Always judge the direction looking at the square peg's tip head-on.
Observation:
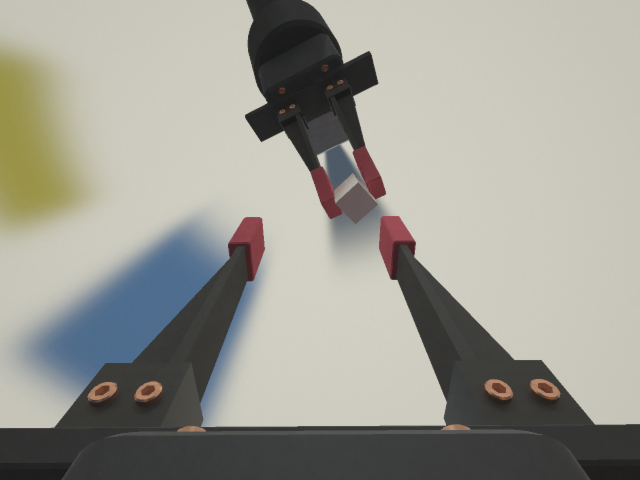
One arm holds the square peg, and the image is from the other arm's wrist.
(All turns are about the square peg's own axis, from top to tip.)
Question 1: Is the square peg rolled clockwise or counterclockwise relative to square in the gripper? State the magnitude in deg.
19° counterclockwise
